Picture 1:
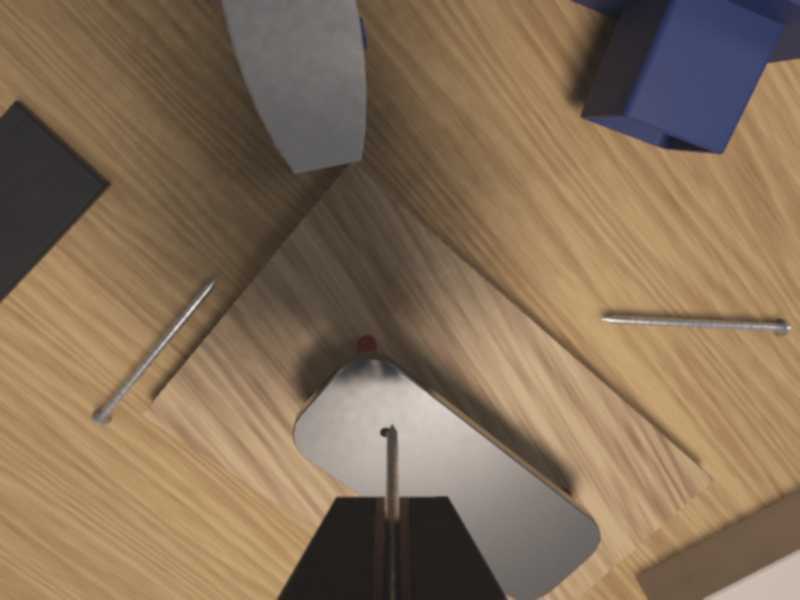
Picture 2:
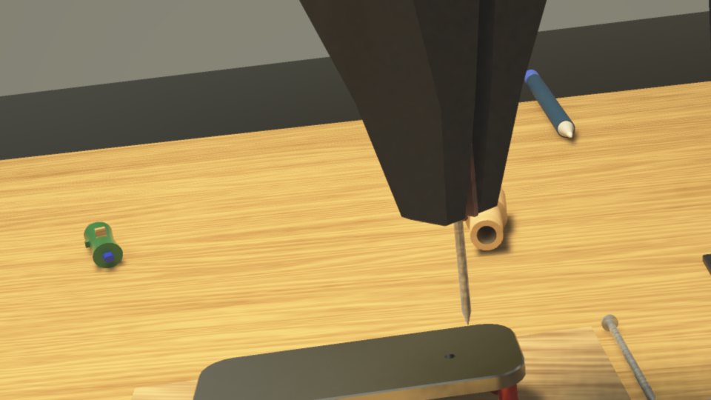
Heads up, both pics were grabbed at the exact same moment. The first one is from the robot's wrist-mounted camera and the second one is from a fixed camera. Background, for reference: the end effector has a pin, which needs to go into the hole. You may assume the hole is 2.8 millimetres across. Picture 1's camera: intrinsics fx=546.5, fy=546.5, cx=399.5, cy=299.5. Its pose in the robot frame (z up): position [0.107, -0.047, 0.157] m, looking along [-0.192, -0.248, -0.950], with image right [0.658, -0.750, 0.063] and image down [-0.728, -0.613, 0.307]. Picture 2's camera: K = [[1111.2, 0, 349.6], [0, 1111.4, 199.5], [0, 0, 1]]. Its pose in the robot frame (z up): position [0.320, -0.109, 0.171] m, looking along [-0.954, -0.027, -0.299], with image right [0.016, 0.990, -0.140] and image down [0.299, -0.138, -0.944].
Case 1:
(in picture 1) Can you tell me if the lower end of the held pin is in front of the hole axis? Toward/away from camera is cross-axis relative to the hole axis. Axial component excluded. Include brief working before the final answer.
Picture 1: leading end at (392, 424), hole at (385, 432)
Picture 2: leading end at (467, 324), hole at (449, 356)
Let g be the gap along the axis, d the offset away from picture 1's camera, and s the offset to the right in picture 1
s ≈ 1.6 mm
In picture 1 it looks -1.5 mm out along the axis: 0.52 g + 0.85 d - 0.01 s = -1.5
In picture 2 it looks 7.3 mm out along the axis: 0.9 g + 0.29 d - 0.32 s = 7.3
Solving: g = 11.5 mm, d = -8.8 mm
=> Yes
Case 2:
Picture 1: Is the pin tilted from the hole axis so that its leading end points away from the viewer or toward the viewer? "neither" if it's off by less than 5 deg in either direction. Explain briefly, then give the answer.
If it were straight, the pin would be seen about 31° from end-on
It's seen about 32° from end-on
Its rear end leans 32 - 31 = 1° away from the viewer, so its leading end points toward the viewer
=> neither
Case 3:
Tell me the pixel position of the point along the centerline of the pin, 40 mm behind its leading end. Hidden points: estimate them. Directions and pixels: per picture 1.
(392, 575)
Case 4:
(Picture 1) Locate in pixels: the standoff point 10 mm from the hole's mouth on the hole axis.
(387, 456)
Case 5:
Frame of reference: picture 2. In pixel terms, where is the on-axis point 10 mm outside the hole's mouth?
(445, 321)
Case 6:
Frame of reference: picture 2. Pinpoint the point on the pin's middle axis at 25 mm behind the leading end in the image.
(458, 229)
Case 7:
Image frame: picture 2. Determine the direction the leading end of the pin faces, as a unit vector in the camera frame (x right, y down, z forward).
[0.11, 0.96, 0.25]
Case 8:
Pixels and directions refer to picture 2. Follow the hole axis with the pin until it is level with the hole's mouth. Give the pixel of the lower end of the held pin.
(472, 366)
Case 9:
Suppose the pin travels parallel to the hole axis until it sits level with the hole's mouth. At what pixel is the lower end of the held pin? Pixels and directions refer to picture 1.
(389, 398)
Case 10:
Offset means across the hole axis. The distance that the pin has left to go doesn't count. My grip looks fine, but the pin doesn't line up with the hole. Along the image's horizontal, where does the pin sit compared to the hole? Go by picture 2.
To the right of it.
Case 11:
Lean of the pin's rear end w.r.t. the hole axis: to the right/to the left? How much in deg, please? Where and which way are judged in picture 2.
Right, 1 deg
